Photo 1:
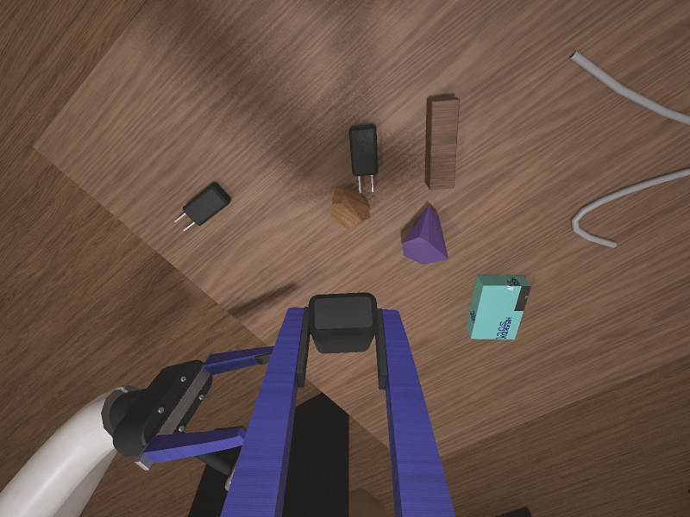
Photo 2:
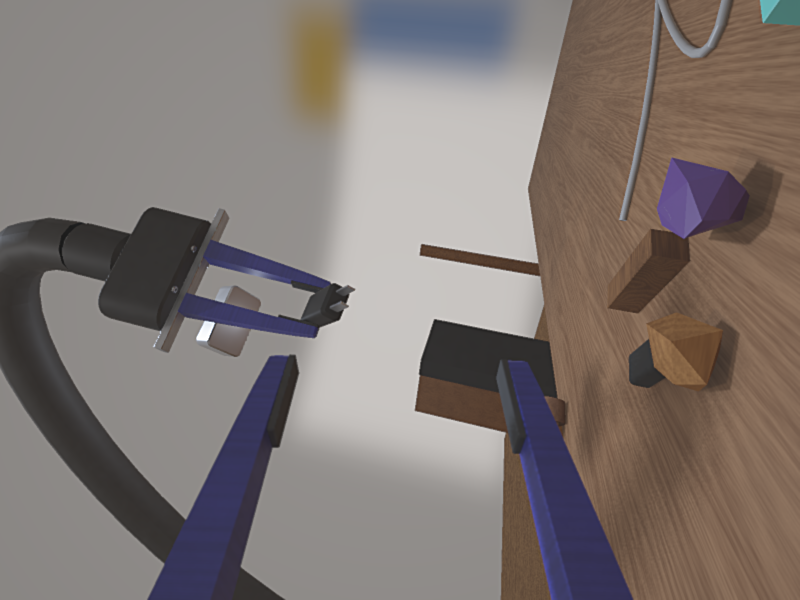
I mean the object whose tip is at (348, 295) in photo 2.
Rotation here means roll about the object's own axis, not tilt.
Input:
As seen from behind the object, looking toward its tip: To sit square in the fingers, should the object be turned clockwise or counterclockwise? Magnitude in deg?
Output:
clockwise, 4°
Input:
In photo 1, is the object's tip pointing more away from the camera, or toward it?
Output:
away
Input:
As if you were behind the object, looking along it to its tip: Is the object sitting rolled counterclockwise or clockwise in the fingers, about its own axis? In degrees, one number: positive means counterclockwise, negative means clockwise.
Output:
4
